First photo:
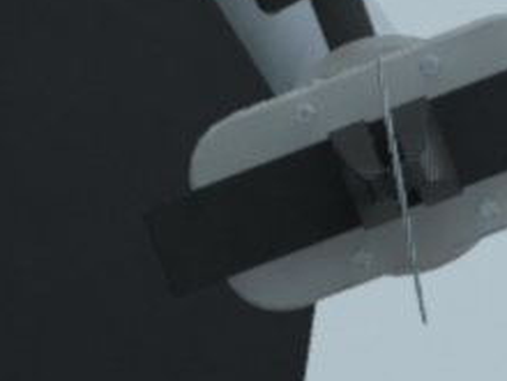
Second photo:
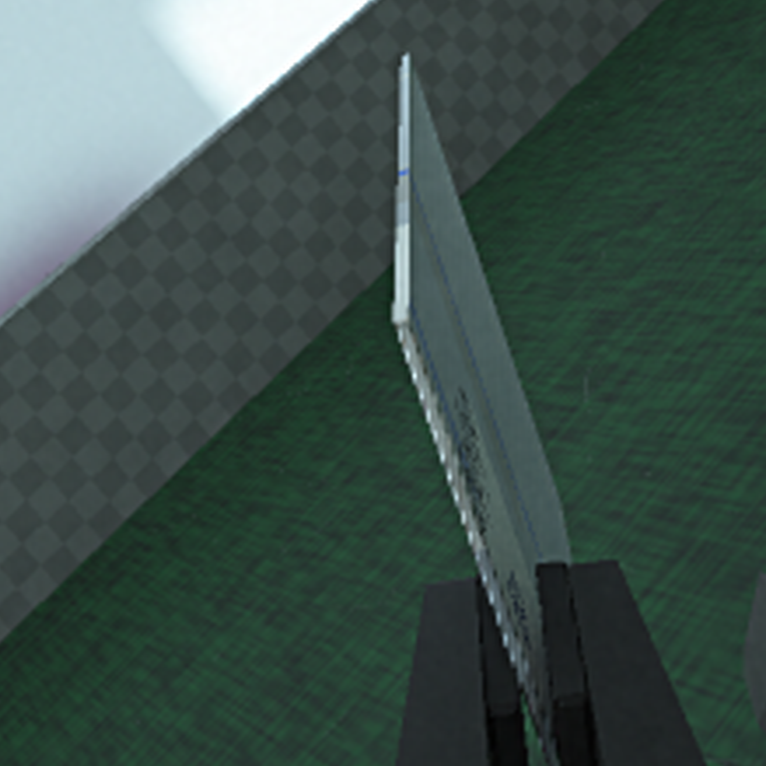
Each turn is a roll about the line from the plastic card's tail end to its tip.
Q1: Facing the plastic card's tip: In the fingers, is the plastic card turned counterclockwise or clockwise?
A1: Clockwise

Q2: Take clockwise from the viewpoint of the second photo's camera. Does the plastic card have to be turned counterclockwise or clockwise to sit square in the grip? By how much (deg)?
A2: Clockwise, 11°

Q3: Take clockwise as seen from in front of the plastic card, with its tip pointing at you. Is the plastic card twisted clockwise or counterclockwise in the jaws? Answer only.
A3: Clockwise

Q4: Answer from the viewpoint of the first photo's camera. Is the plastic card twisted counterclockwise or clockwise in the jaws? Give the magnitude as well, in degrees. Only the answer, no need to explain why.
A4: Clockwise, 11°

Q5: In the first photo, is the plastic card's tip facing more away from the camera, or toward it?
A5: Toward
